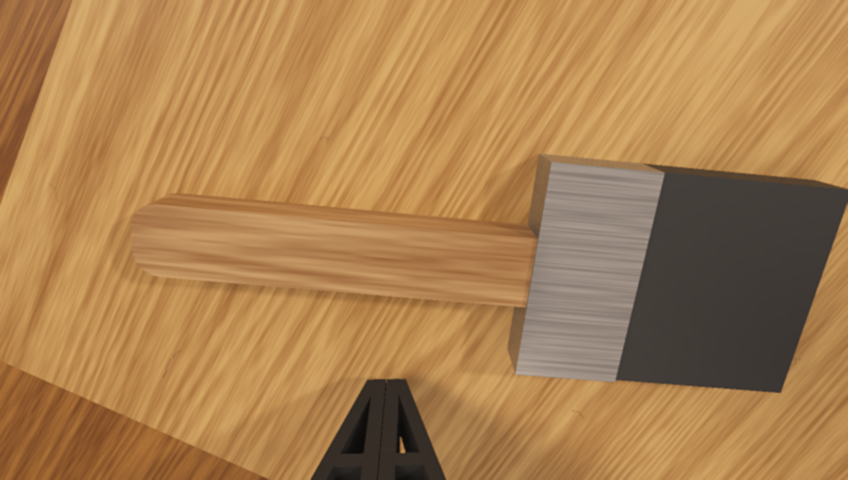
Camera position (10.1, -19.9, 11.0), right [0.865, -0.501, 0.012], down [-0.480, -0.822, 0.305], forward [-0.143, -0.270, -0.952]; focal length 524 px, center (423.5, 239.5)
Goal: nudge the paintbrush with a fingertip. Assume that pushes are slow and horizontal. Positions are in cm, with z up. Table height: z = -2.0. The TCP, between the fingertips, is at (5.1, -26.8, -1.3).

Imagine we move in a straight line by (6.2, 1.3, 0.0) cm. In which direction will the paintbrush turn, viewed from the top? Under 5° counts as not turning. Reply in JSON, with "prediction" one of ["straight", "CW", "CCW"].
{"prediction": "straight"}
